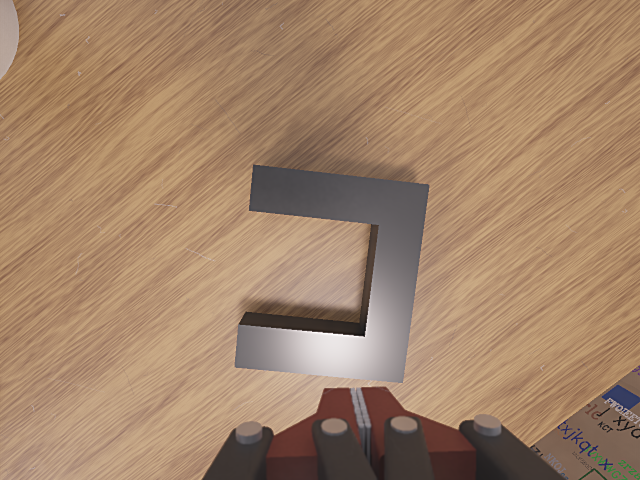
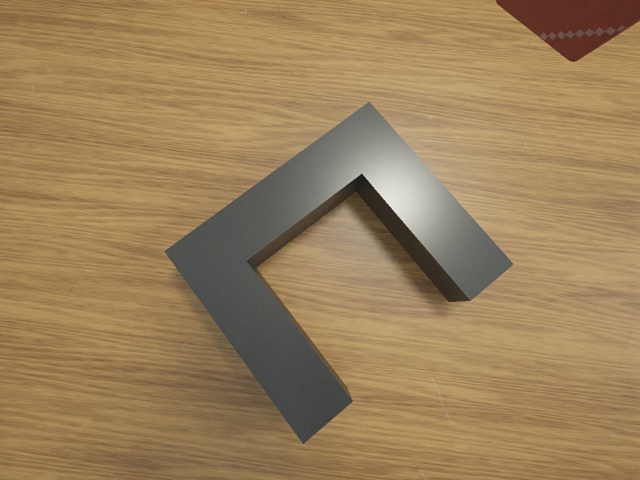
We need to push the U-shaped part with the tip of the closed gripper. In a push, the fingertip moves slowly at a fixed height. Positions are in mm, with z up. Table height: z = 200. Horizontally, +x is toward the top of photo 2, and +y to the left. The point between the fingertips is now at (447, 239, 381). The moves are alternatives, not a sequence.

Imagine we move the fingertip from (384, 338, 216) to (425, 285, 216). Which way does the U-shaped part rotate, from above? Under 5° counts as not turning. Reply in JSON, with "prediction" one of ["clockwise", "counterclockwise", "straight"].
{"prediction": "straight"}

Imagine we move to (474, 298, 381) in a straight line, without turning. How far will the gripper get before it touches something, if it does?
All the way

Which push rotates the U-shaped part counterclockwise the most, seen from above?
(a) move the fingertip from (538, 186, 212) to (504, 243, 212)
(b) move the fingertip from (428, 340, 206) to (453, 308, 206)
(a)

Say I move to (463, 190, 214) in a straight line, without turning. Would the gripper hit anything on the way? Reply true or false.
true
